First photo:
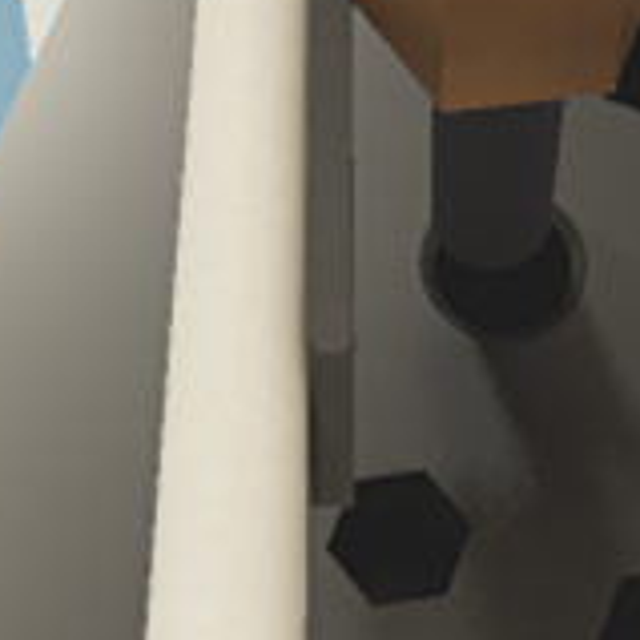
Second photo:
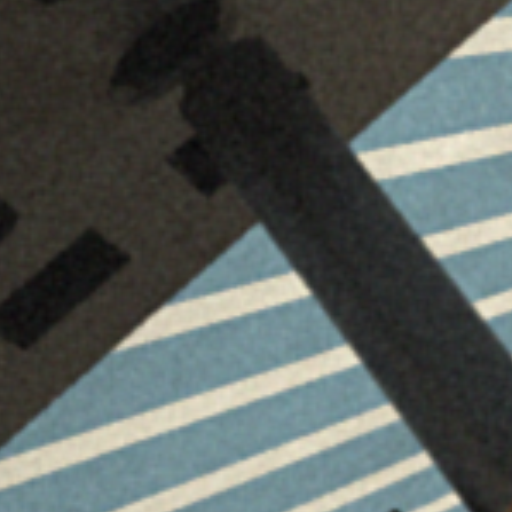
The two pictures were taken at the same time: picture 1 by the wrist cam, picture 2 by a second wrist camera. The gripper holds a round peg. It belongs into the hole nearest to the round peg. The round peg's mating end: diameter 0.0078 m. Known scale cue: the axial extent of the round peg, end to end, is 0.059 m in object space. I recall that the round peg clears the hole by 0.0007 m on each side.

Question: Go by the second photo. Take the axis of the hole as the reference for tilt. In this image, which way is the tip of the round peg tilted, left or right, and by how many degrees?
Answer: Left, 2 degrees
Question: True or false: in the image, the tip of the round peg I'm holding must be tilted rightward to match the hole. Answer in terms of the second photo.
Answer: True
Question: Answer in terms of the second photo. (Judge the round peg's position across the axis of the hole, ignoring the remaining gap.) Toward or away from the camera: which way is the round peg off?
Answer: Away from the camera
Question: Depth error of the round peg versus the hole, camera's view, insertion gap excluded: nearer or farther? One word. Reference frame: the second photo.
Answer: farther
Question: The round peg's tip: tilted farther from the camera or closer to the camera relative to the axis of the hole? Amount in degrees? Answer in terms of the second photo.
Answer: 1° farther
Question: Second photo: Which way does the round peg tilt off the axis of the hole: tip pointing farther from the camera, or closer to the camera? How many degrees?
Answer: 1° farther
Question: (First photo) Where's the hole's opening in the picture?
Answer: (503, 263)
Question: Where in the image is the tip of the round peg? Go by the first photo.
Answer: (490, 217)
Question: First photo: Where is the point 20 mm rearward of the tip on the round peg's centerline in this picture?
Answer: (498, 98)
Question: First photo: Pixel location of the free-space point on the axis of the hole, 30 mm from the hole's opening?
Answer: (533, 84)
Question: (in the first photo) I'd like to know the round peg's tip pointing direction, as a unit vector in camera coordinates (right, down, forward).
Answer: [0.03, 0.44, 0.90]
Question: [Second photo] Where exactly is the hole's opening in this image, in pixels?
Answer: (174, 50)
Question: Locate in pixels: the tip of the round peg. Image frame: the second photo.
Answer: (218, 69)
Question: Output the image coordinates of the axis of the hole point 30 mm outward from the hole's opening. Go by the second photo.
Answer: (417, 401)
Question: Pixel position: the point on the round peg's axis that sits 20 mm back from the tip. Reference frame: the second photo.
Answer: (382, 286)
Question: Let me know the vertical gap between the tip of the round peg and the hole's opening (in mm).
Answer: 2.6
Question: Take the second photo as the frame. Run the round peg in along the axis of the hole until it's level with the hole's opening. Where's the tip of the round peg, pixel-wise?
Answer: (200, 43)
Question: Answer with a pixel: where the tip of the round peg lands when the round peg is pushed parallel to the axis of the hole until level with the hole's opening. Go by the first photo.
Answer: (488, 230)
